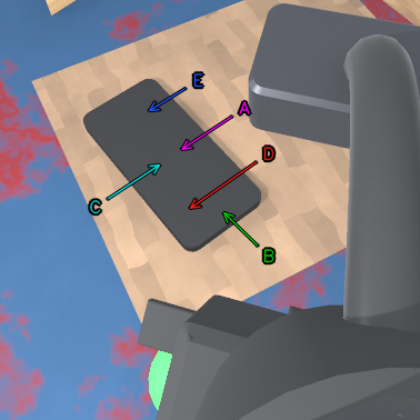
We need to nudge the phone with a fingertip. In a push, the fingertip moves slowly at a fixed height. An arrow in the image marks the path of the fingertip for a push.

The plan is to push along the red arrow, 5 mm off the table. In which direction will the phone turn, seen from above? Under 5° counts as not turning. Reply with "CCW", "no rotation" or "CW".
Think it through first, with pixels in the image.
The push goes from (256, 162) to (190, 207).
In the image, it goes mostly left.
The center of mass is at (168, 158).
The push's line passes below the center of mass.
Pushing left, below the center of mass, turns it clockwise.
Answer: CW
